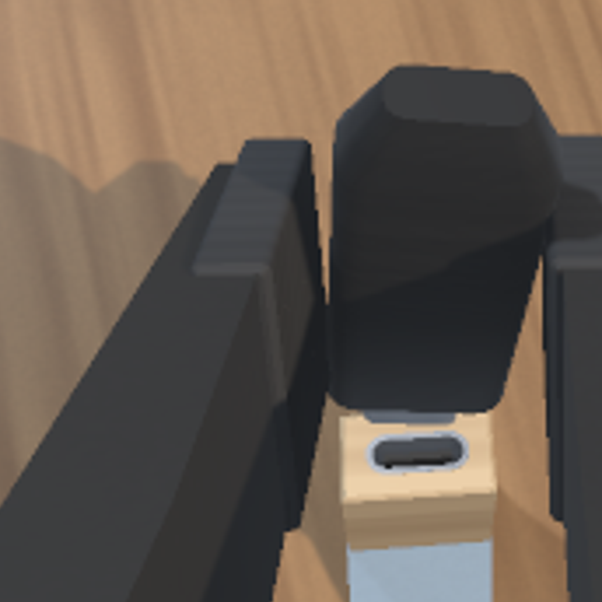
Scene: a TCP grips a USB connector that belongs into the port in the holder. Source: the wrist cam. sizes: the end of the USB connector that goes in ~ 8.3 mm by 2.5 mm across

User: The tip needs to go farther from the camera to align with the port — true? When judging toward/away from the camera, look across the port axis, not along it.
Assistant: Yes
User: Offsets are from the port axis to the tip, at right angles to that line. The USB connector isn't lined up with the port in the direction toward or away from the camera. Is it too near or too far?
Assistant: Too near
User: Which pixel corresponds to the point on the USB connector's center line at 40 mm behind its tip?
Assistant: x=450, y=150
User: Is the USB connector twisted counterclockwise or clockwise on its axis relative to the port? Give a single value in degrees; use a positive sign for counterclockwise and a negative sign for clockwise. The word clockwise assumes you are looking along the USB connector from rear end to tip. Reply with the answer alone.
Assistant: -4
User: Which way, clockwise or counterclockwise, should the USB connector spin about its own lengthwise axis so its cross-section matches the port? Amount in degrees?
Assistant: Counterclockwise, 4°
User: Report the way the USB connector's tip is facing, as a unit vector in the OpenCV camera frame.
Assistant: [-0.20, 0.51, 0.84]
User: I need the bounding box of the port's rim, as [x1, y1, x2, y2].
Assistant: [372, 436, 463, 468]
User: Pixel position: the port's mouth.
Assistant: x=418, y=452
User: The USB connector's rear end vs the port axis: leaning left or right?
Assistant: Right
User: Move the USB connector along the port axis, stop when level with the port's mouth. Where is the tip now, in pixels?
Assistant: x=410, y=463
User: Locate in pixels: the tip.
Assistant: x=410, y=412
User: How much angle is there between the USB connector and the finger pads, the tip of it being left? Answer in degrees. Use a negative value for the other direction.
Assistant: +8
